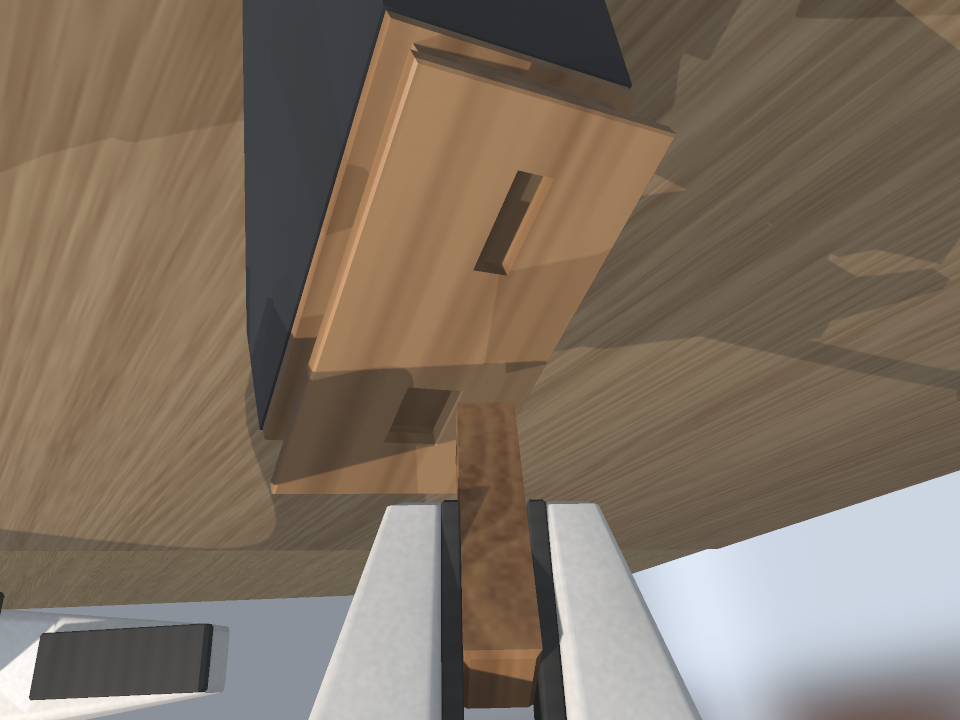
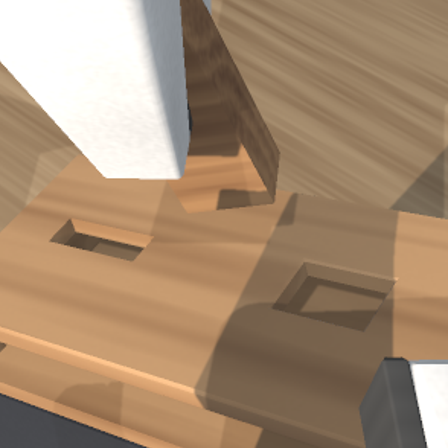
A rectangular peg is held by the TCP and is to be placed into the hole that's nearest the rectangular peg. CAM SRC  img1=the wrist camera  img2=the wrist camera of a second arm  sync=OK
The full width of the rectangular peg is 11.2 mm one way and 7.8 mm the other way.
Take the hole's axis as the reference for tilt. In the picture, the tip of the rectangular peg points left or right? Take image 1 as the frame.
right
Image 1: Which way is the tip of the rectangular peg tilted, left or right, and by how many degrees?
Right, 13 degrees
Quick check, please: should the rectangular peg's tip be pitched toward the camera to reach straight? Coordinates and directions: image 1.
Yes
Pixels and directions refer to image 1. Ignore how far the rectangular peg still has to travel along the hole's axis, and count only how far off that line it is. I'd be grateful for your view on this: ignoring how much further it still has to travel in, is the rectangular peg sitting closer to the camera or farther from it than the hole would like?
closer
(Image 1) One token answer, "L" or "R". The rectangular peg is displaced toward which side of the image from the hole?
R
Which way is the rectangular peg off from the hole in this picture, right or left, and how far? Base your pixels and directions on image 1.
Right, 8 mm
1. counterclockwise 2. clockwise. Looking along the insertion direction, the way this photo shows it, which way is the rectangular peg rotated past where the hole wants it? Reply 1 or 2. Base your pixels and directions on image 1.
1
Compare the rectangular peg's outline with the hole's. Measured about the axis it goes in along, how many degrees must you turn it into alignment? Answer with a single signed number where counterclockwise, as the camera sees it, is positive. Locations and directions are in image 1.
-20 degrees
